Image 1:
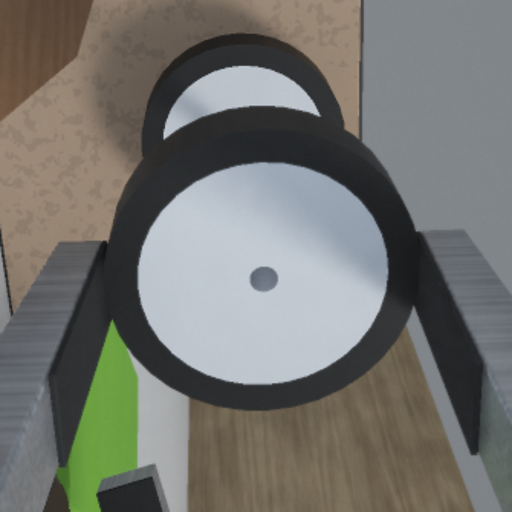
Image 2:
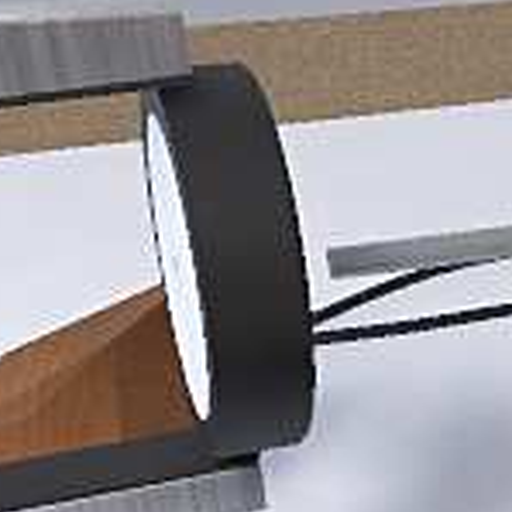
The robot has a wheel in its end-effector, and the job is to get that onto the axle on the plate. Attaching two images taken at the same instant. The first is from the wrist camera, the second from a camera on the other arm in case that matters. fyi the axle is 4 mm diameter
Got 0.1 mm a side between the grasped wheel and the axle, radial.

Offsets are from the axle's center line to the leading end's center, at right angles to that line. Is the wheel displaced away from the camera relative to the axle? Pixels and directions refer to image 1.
No
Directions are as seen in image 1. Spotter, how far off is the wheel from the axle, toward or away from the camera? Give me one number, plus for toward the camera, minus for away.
+4.9 mm
